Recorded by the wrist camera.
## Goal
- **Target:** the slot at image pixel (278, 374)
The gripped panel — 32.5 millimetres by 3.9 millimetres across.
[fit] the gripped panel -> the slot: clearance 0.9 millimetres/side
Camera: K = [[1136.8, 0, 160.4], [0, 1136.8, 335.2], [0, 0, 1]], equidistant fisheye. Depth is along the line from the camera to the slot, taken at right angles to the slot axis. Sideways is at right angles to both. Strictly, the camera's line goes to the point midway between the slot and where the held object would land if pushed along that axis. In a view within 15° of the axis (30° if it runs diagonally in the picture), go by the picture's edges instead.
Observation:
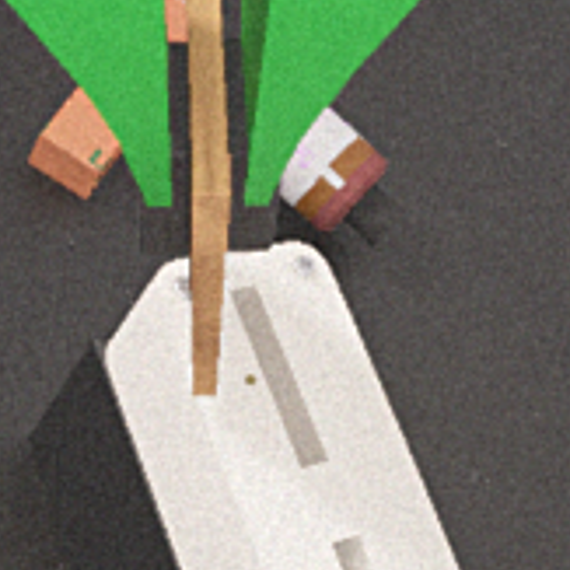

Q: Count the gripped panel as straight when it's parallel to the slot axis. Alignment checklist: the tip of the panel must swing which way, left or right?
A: left

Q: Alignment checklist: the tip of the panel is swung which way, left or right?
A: right

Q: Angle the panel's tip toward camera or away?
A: toward

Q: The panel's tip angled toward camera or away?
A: away

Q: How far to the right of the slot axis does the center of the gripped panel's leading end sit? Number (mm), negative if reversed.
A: -17

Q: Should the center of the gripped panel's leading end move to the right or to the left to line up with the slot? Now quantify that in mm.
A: 17 mm right

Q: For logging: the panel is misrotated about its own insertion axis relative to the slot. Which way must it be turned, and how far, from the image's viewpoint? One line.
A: counterclockwise 19 degrees

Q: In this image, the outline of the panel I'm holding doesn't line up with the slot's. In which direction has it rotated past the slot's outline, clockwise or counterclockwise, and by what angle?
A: Clockwise, 19°.

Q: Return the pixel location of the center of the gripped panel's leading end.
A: (201, 305)

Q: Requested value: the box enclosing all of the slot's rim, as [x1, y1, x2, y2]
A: [228, 285, 329, 468]

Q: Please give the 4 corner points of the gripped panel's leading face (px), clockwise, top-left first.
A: (187, 218), (210, 218), (216, 397), (192, 397)

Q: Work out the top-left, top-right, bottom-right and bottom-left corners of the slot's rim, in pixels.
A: (228, 290), (255, 285), (329, 460), (301, 468)

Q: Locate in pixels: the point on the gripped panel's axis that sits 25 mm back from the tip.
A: (203, 236)

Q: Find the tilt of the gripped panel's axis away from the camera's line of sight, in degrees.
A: 24

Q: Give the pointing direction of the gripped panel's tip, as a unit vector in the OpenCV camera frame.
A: [0.02, 0.37, 0.93]

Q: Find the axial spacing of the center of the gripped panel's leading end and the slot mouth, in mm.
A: 6

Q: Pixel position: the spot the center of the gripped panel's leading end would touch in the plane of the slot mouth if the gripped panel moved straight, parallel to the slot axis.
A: (188, 321)

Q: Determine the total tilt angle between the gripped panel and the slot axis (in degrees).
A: 22
